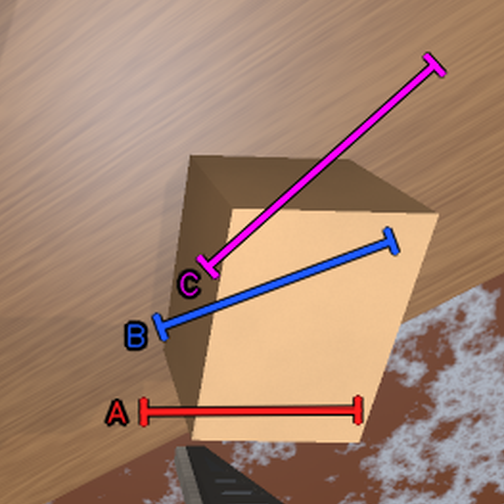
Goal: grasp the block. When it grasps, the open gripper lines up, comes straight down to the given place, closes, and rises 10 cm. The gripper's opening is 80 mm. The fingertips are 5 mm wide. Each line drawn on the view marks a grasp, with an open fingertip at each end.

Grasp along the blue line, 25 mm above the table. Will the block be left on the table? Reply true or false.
false
